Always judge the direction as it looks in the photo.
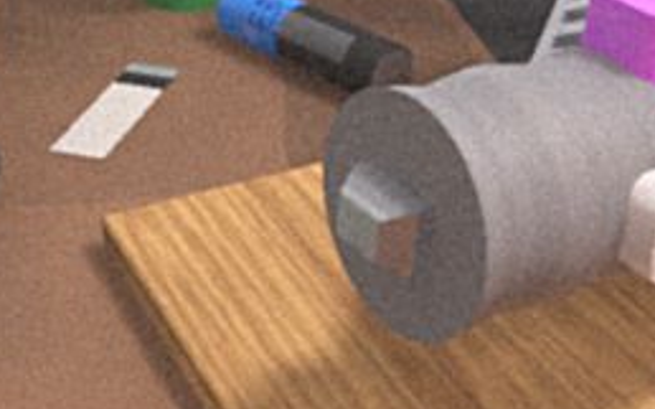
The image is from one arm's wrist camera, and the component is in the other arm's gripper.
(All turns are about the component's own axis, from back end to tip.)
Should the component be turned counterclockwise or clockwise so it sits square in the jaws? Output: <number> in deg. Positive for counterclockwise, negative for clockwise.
+27.8

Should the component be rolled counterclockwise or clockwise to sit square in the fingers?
counterclockwise
